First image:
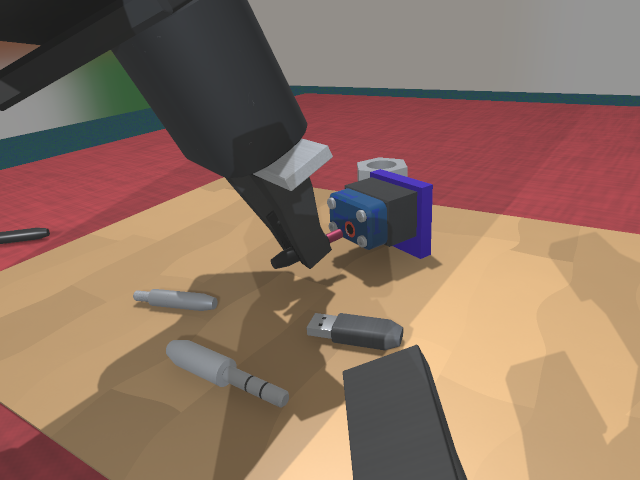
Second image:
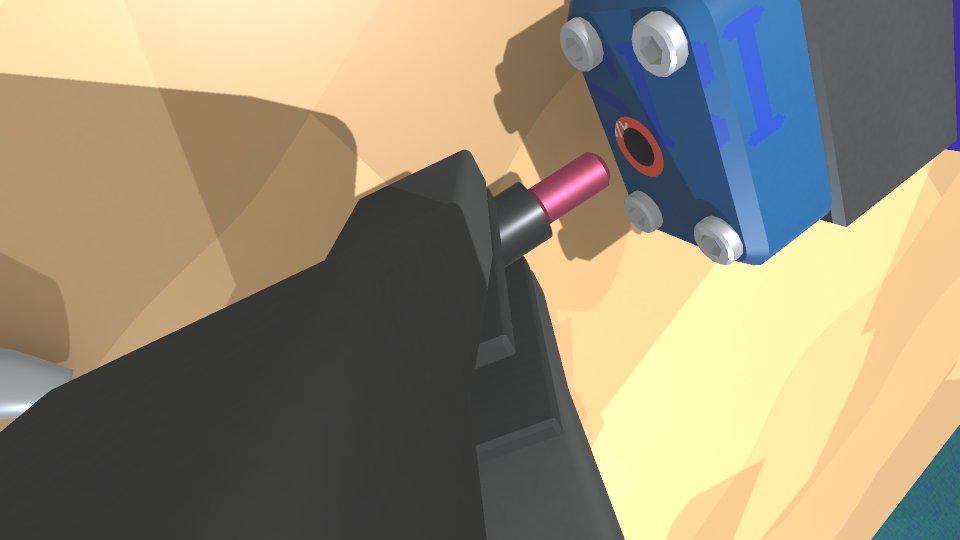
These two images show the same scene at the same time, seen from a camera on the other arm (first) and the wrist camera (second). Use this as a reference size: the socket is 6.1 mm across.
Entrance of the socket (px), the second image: (638, 147)
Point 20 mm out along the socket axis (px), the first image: (320, 239)
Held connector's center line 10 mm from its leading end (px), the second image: (540, 205)
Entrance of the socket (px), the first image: (349, 229)
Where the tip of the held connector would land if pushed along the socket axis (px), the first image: (349, 229)
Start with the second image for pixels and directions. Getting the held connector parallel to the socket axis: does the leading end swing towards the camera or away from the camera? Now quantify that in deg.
4.4 deg away
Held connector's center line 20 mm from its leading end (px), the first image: (311, 246)
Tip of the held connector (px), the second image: (601, 166)
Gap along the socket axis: 5.9 mm
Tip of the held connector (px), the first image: (341, 232)
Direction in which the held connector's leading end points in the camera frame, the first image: [0.81, -0.37, 0.46]
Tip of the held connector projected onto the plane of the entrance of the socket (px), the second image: (634, 143)
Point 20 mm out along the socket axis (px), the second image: (521, 229)
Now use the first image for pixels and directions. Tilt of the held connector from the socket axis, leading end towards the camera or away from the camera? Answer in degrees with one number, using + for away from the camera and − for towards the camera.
-2.3
